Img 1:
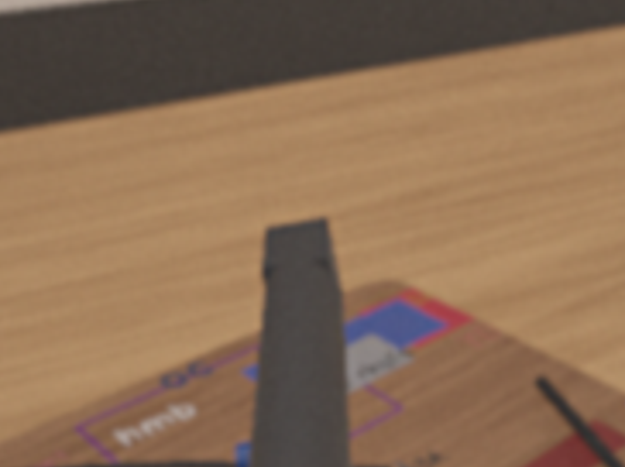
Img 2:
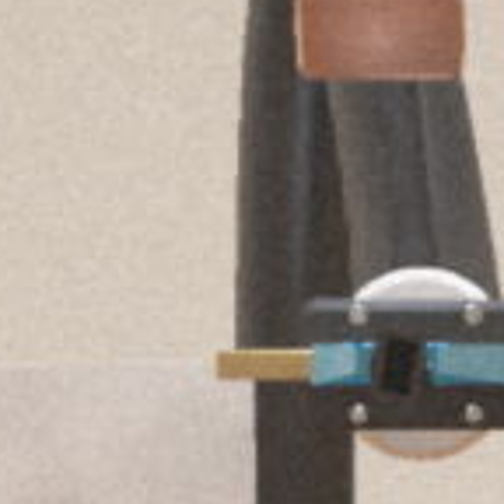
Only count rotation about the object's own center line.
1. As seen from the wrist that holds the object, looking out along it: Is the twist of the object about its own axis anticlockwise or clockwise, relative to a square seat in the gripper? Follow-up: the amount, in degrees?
anticlockwise, 9 deg
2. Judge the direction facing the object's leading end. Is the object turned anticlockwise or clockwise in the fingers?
clockwise
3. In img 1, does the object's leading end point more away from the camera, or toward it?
away
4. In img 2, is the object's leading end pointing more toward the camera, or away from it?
toward
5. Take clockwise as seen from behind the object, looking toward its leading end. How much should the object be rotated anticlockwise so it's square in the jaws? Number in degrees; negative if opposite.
-9
